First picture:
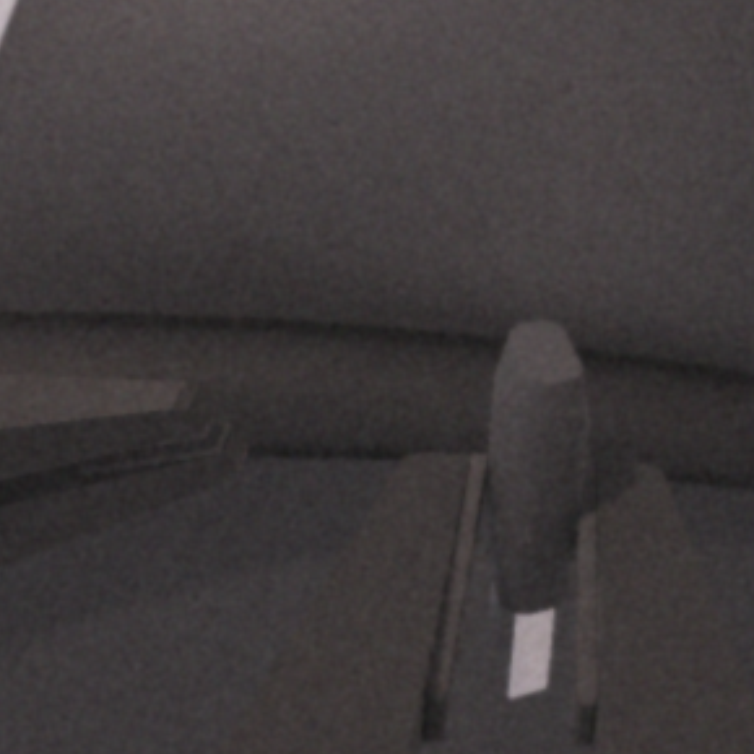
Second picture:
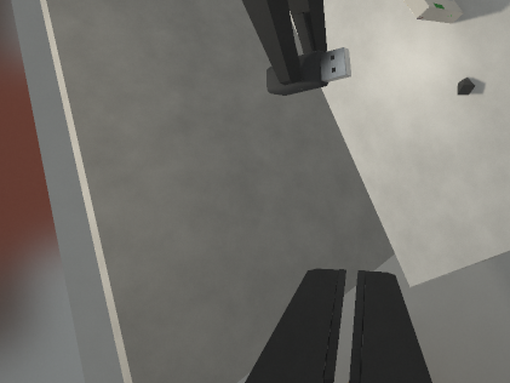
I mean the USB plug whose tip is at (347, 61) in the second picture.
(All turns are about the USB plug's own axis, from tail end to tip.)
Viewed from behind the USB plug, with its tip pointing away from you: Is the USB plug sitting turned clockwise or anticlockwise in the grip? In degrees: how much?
Anticlockwise, 18°
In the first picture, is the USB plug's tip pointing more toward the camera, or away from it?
Away
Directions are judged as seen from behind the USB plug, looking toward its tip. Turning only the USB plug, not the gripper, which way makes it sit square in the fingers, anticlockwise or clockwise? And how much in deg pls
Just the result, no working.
Clockwise, 18°
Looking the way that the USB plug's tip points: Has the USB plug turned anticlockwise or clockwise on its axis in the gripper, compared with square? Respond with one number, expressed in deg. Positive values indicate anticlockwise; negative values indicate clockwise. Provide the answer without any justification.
18
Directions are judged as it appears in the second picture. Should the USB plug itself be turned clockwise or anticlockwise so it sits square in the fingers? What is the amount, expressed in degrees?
Anticlockwise, 18°
